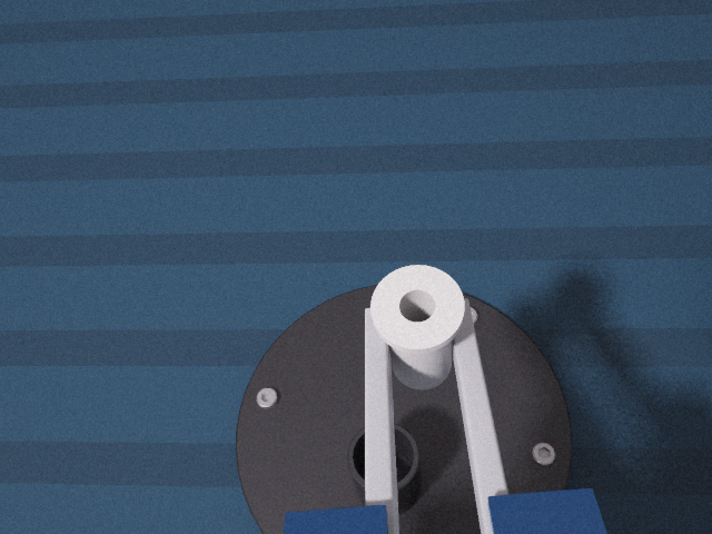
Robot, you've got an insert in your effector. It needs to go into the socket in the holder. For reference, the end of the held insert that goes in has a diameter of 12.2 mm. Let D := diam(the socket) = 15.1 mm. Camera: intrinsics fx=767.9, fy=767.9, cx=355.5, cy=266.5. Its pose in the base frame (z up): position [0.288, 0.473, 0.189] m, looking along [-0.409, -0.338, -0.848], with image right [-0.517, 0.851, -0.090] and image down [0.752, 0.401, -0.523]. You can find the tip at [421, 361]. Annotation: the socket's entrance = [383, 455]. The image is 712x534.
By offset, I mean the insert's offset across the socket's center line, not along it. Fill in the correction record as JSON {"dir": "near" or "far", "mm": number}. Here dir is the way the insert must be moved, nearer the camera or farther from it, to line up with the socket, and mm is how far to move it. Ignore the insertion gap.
{"dir": "near", "mm": 4.9}
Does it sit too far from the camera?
Yes.
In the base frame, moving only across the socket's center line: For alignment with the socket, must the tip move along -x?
No
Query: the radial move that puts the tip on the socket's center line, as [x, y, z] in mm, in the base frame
[10.4, -6.0, 0.0]
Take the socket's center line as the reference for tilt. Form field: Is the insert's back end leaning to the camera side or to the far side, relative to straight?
The back end leans 2° to the camera side.
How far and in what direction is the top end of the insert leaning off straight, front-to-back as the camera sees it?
2° toward the camera
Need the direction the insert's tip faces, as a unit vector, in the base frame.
[-0.04, -0.01, -1.00]
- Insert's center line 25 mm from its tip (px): [417, 307]
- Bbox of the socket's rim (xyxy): [352, 426, 413, 486]
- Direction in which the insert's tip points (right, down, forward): [0.10, 0.49, 0.87]
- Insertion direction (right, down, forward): [0.09, 0.52, 0.85]
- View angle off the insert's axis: 22 degrees
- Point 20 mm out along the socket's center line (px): [377, 427]
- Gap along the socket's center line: 42.1 mm
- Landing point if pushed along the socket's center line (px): [424, 432]
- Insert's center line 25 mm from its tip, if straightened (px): [419, 301]
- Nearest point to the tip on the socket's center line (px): [370, 389]
